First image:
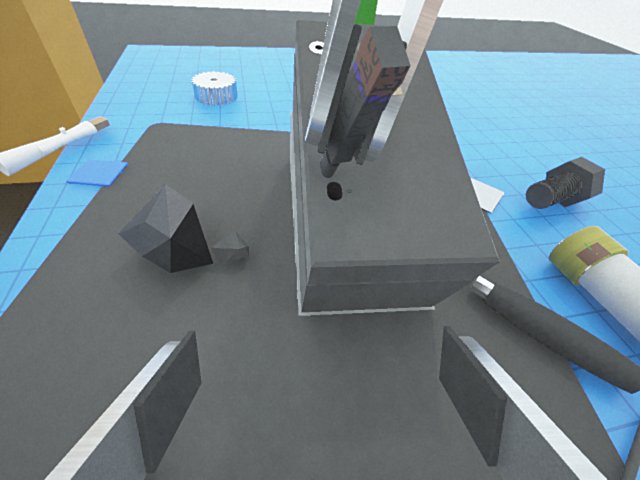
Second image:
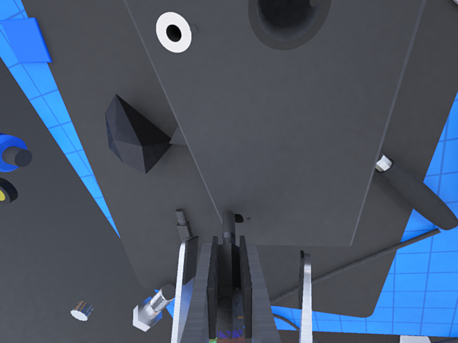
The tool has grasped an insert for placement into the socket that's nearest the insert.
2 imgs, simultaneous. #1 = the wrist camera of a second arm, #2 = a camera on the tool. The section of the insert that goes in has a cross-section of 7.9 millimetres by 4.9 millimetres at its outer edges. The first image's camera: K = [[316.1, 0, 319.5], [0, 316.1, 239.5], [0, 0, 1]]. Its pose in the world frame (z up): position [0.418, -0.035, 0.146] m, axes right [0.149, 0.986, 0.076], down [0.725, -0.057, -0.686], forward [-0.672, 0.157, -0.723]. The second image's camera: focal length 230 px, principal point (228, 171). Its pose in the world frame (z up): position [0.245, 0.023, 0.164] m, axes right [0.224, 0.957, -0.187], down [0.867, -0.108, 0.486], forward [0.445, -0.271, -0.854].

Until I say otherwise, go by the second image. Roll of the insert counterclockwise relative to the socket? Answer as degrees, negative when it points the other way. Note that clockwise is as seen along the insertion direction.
12
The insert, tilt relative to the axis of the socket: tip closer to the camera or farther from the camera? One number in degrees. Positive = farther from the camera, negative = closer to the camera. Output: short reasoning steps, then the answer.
If it were straight, the insert would be seen about 57° from end-on
It's seen about 69° from end-on
Its tail end leans 69 - 57 = 12° farther from the camera, so its tip points closer to the camera
Final answer: -12
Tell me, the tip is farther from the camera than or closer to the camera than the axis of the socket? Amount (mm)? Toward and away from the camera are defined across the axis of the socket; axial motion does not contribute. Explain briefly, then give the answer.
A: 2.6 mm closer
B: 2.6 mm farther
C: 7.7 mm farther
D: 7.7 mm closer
The second image: tip at (228, 213), socket at (237, 218)
The first image: tip at (326, 169), socket at (334, 191)
Let g be the gap along the axis, d the offset away from the second image's camera, and s the offset to the right in the second image
s ≈ -5.1 mm
In the second image it looks -2.1 mm out along the axis: 0.85 g + 0.53 d + 0.01 s = -2.1
In the first image it looks 7.6 mm out along the axis: 0.6 g - 0.8 d = 7.6
Solving: g = 2.4 mm, d = -7.7 mm
Final answer: D
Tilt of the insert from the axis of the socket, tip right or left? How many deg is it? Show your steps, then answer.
Tip at (228, 213)
50 mm back along its center line: (230, 334)
If it were straight, that would be at (210, 331)
The difference has a component of 21.0 px right
At about 2.69 px/mm, that's 21.0 / 2.69 = 7.8 mm
Its tail end leans asin(7.8 / 50) = 9° that way, so its tip points left
Final answer: Left, 9 degrees
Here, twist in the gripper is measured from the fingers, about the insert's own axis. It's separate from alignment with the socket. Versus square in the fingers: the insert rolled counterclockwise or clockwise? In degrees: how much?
Counterclockwise, 26 degrees
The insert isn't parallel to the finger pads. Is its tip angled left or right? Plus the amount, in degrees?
0 degrees
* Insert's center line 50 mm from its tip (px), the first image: (373, 79)
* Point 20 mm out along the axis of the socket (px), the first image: (343, 155)
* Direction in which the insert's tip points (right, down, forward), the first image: [-0.20, 0.22, 0.95]
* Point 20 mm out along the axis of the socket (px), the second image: (233, 254)
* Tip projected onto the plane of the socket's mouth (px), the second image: (229, 209)
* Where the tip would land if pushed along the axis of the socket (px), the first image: (325, 173)
